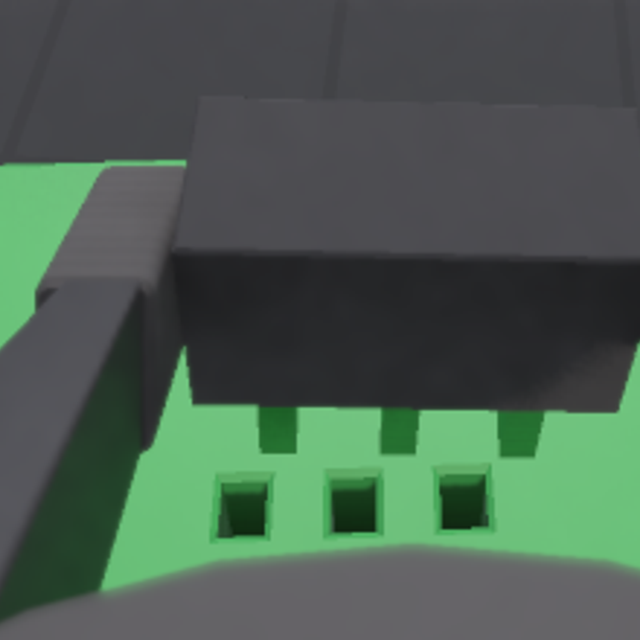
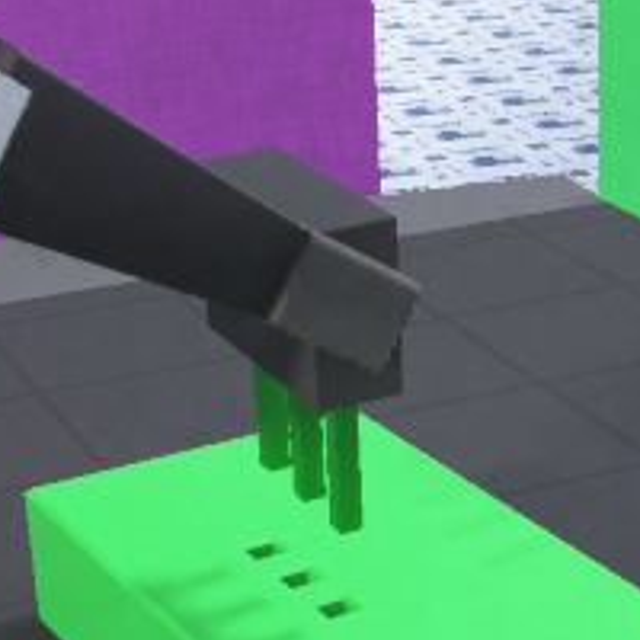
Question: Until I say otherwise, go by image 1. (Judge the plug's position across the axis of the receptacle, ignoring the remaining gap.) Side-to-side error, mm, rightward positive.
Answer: 5 mm

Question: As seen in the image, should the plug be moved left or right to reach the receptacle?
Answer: Left

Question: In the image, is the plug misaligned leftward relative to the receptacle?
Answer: No

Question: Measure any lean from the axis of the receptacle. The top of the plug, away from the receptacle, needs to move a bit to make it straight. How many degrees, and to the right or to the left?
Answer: 2.3° to the left

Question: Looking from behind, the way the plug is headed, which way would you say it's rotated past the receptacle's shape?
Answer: Clockwise.

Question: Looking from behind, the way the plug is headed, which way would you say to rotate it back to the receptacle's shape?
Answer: Counterclockwise.

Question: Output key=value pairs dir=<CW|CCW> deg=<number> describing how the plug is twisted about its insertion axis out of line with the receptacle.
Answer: dir=CW deg=1.8
